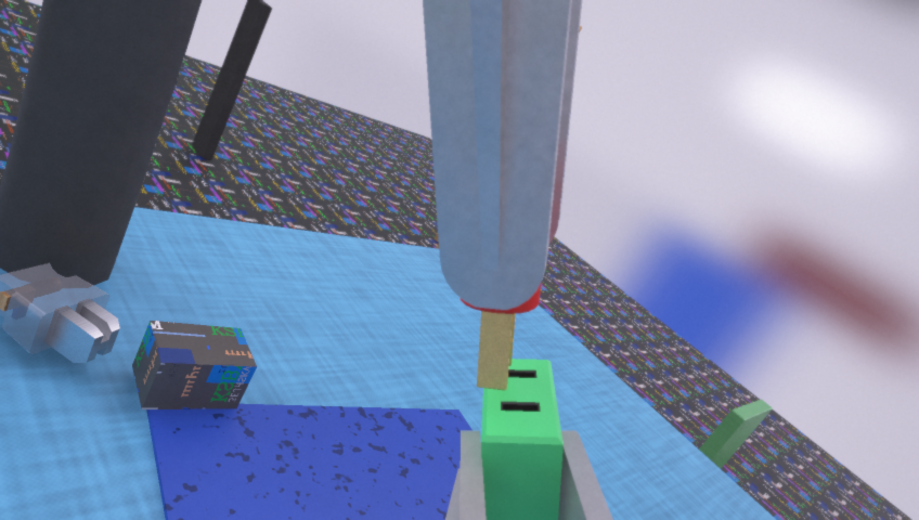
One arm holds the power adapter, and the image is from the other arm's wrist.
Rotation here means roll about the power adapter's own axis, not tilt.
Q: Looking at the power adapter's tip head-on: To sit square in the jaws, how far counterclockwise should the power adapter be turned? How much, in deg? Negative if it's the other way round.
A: +4
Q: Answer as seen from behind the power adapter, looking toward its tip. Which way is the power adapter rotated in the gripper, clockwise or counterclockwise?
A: counterclockwise
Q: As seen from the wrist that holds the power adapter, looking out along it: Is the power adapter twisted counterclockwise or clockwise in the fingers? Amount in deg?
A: 4° counterclockwise
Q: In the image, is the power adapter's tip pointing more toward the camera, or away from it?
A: away
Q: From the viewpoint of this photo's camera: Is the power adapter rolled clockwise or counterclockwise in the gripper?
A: counterclockwise
